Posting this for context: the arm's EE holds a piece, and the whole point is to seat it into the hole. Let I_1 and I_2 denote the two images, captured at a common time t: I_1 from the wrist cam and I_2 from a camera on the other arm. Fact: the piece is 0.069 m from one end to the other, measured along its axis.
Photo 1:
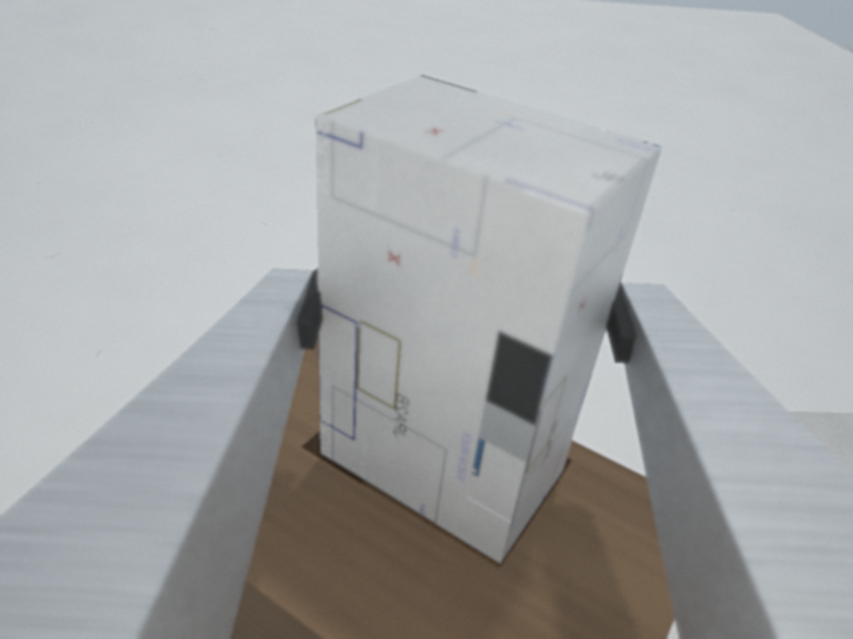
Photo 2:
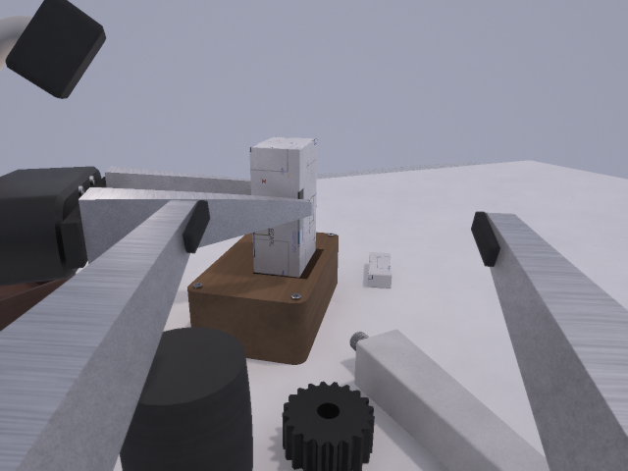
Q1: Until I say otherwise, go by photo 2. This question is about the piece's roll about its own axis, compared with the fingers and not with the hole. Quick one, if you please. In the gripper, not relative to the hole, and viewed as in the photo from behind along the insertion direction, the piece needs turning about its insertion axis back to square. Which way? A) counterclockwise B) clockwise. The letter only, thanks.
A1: A
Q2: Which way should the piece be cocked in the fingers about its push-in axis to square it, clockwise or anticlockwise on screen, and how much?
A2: anticlockwise, 31°
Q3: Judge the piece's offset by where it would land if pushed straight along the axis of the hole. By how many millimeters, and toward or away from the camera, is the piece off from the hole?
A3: 2 mm toward the camera.
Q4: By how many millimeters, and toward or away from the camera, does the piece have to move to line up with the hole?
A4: 2 mm away from the camera.
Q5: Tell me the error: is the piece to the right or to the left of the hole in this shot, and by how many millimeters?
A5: To the left, 2 millimeters
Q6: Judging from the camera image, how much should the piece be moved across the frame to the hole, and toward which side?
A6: 2 mm toward the right
